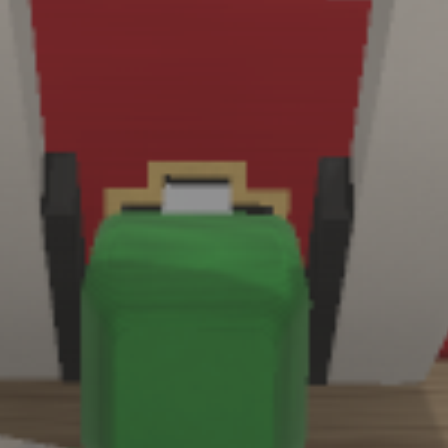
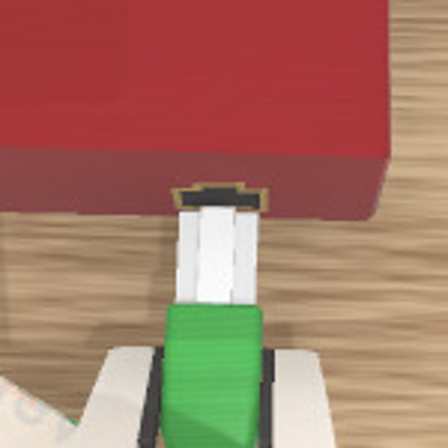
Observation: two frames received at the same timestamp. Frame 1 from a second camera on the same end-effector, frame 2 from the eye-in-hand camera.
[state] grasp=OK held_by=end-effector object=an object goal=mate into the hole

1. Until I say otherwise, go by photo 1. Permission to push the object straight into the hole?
Yes. It's lined up and straight, so push it straight in.

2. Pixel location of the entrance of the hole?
(196, 247)

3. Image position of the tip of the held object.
(196, 254)

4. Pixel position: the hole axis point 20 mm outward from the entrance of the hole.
(196, 307)

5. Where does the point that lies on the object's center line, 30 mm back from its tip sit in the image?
(194, 356)

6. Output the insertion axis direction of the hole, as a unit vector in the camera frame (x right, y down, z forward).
[-0.01, -0.29, 0.96]

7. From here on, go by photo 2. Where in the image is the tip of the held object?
(219, 218)

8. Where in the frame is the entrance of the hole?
(220, 199)

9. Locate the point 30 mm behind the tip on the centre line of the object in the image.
(211, 413)

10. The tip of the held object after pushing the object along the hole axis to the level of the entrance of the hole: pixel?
(220, 199)

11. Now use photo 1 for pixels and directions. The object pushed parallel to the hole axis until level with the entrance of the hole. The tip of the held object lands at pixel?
(196, 246)
